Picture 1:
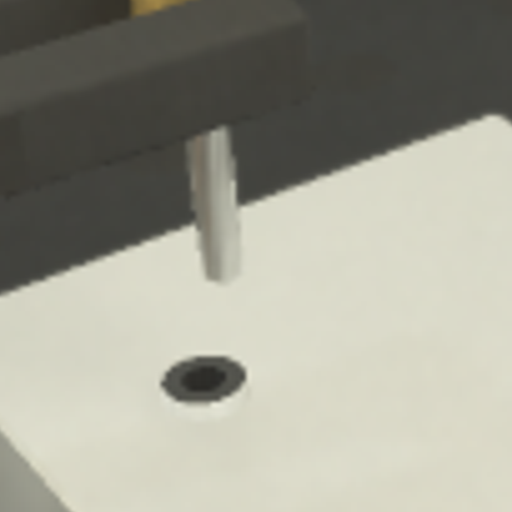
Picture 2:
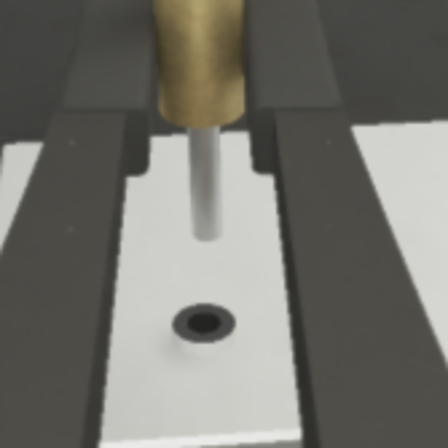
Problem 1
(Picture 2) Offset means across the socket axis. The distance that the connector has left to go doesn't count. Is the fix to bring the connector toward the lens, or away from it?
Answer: Toward the lens, 3.1 mm.

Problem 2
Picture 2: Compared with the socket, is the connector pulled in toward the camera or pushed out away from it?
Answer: Pushed out

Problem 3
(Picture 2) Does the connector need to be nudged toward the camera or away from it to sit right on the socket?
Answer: Toward it

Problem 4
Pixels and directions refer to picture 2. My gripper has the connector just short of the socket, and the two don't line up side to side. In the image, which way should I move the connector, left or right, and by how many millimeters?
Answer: Left, 0.7 mm

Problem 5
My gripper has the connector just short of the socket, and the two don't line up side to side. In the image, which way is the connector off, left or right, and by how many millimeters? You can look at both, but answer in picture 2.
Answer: Right, 0.7 mm

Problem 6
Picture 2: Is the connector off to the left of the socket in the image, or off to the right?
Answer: It's off to the right.
